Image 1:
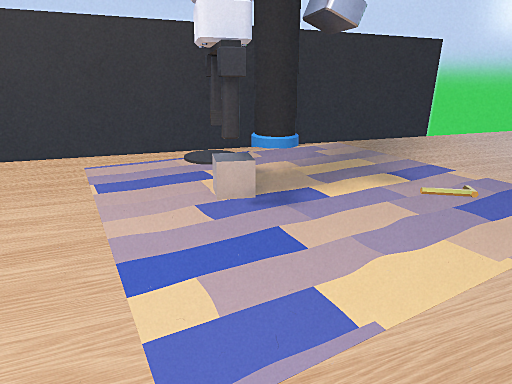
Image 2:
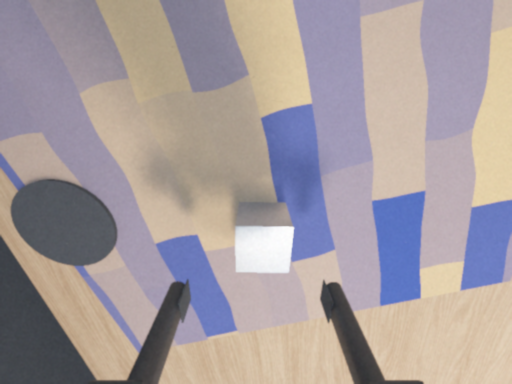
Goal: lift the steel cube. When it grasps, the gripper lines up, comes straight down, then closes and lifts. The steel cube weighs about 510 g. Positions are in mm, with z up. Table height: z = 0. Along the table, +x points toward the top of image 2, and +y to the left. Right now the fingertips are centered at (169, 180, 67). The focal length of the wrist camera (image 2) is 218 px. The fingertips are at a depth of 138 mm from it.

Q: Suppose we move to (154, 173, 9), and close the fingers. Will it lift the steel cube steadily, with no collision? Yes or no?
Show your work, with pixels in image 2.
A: Open fingertips: (217, 251) and (308, 251)
Their height above the table: 9 mm
Way in: clear.
The fingers overlap it by 31 mm from their tips.
Width at the pads: 39 mm
Once gripped, the pads press on it head-on.
Weight: about 510 g
Center of mass: (262, 235), 20 mm horizontally from the middle of where it's gripped
The pads can hold that.
Answer: Yes
